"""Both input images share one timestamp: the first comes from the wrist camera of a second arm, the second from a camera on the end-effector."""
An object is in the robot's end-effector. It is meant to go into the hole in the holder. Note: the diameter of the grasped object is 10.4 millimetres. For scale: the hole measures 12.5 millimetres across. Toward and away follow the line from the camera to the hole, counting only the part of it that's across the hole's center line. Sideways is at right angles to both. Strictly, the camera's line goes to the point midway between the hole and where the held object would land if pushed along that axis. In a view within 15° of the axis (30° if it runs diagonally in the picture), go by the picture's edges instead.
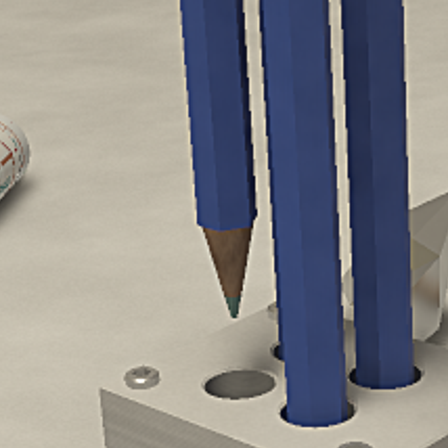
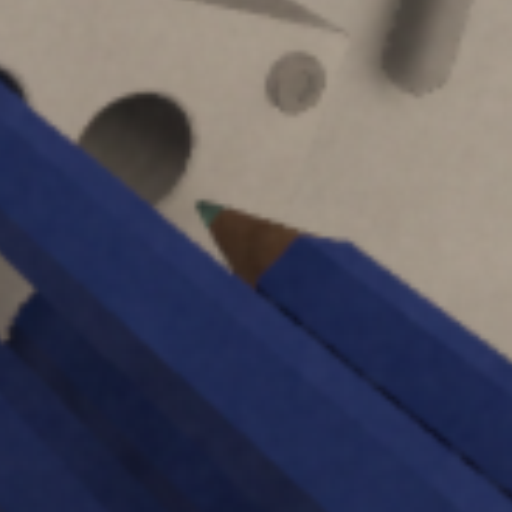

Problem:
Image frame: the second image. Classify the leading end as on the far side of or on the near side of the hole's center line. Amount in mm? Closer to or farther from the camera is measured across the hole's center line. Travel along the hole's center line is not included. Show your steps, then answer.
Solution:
The second image: leading end at [200, 205], hole at [135, 157]
The first image: leading end at [234, 317], hole at [239, 382]
Let g be the gap along the axis, d the offset away from the second image's camera, and s the offset downward in the second image
s ≈ -0.3 mm
In the second image it looks 7.1 mm out along the axis: 0.6 g + 0.8 d = 7.1
In the first image it looks 11.1 mm out along the axis: 0.91 g + 0.4 d + 0.15 s = 11.1
Solving: g = 12.5 mm, d = -0.5 mm
=> 0.5 mm to the near side
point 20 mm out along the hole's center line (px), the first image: [232, 275]
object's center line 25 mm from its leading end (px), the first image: [224, 178]
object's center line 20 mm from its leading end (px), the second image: [322, 301]
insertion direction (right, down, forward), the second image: [-0.63, -0.26, 0.73]
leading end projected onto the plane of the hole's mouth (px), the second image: [134, 152]
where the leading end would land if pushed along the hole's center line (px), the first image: [239, 383]
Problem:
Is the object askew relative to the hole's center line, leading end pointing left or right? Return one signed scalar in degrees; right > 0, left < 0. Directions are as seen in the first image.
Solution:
0
